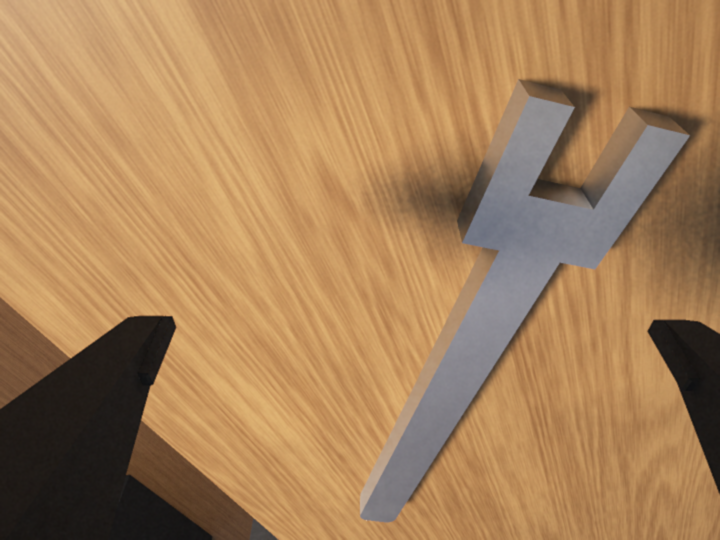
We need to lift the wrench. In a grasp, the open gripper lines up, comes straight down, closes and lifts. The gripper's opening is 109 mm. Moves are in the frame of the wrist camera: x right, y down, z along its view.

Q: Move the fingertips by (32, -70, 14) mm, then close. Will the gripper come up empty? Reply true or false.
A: true

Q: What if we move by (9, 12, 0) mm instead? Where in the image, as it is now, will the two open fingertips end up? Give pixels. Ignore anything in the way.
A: (215, 372) and (691, 377)

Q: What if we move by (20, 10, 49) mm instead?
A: (291, 334) and (623, 337)

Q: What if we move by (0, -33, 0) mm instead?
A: (175, 177) and (649, 179)

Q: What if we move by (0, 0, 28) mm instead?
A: (211, 310) and (591, 313)

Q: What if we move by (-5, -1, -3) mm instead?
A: (148, 316) and (632, 320)

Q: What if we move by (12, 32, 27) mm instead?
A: (251, 421) and (634, 425)

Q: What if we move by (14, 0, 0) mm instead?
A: (236, 320) and (708, 324)

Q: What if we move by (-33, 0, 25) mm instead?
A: (91, 311) and (477, 314)
